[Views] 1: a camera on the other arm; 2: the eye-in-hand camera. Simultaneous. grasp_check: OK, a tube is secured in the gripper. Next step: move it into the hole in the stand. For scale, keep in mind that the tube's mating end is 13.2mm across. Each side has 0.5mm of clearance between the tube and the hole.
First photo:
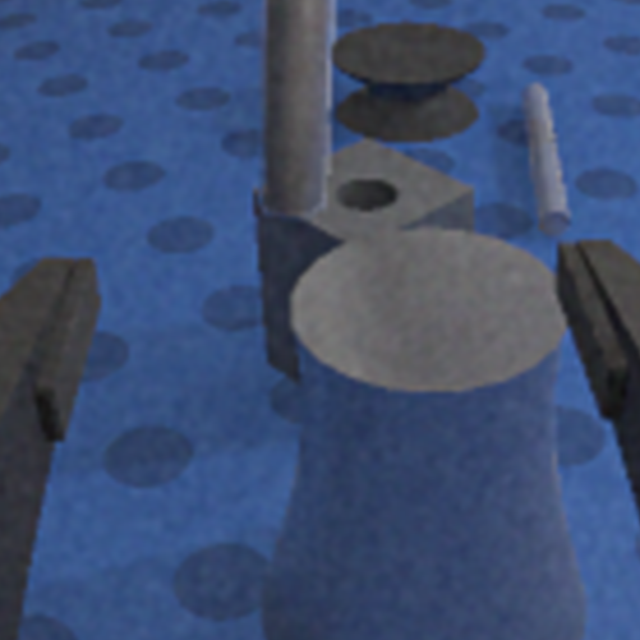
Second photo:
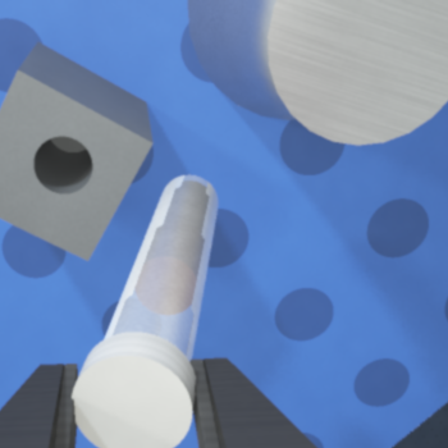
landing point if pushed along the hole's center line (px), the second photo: (185, 185)
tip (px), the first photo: (292, 207)
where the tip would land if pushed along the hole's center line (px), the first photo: (295, 262)
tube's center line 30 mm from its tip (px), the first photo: (296, 55)

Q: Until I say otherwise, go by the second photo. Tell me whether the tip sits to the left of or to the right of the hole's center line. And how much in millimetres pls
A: right, 29.6 mm

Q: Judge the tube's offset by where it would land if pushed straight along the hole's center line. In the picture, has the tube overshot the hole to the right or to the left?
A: It has overshot to the right.
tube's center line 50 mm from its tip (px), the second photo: (165, 289)

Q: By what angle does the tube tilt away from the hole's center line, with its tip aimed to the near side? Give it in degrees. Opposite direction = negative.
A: -1
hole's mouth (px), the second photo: (63, 165)

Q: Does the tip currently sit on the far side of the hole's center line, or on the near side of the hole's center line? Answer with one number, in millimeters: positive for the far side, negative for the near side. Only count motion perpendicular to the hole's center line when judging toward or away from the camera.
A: 5.3

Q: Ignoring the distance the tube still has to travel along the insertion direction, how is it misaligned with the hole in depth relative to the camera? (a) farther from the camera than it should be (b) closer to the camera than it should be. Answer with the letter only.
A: a
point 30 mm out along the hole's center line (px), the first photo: (363, 68)

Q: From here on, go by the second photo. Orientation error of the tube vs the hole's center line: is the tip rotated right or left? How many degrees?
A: right, 10°

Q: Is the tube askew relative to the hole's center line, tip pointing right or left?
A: right
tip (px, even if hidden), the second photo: (189, 201)
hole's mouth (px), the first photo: (366, 194)
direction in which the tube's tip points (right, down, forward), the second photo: [0.11, -0.44, 0.89]
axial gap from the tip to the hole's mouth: 12.8 mm

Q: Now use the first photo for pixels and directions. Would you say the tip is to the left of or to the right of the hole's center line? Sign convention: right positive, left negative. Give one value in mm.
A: -15.1

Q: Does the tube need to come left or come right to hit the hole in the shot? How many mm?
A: Right, 15.1 mm
